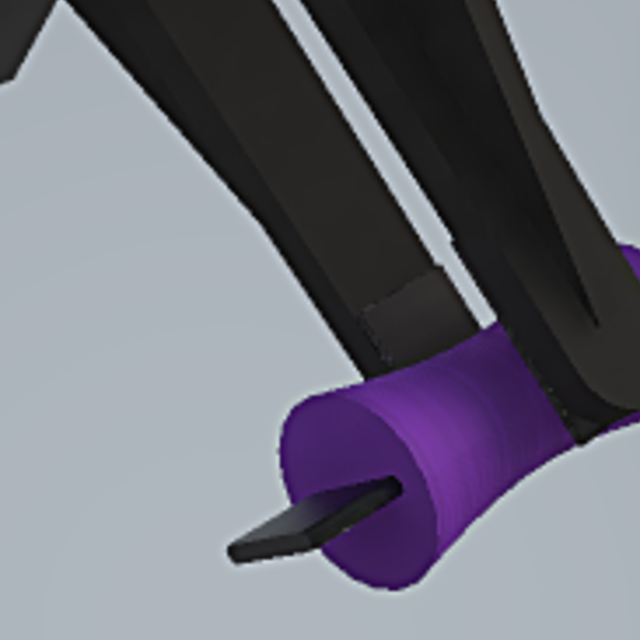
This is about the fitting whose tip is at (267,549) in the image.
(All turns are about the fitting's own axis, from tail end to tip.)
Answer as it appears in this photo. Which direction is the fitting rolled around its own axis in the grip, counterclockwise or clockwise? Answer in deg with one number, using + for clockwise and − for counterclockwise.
11
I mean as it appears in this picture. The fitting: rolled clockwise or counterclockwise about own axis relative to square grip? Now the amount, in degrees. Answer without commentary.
clockwise, 11°
